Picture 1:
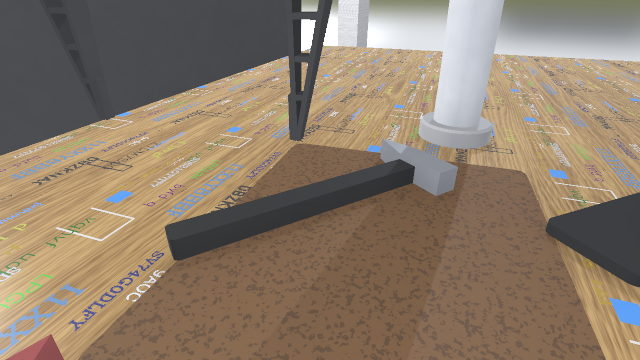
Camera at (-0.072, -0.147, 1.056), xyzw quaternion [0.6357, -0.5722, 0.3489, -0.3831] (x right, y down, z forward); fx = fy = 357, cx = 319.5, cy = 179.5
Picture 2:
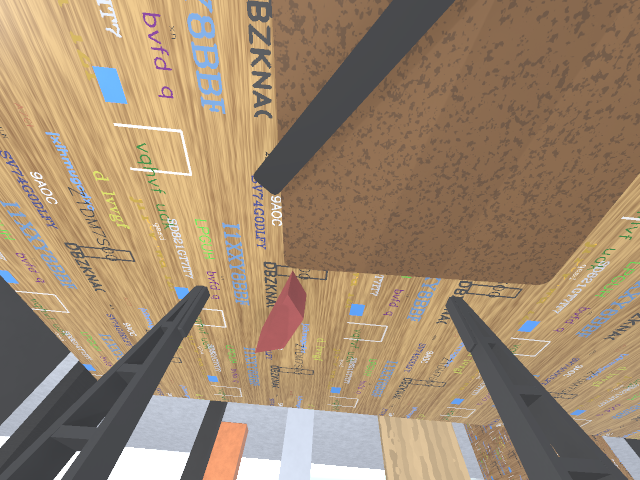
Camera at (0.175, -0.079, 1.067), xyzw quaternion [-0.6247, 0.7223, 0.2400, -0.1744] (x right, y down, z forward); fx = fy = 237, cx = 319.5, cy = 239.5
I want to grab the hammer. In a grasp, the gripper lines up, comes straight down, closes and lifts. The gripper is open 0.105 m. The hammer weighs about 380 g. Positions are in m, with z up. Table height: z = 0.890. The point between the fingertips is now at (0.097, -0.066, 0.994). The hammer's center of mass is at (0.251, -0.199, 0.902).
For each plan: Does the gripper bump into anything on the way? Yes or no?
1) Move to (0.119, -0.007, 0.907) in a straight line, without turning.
No
